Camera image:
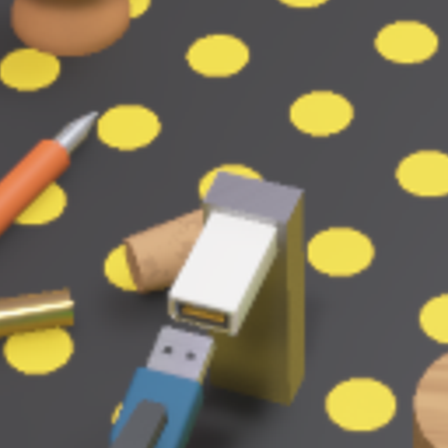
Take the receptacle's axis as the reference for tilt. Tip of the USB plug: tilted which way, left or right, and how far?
5° to the left
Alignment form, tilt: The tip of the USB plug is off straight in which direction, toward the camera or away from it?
The tip is off straight by 11° toward the camera.
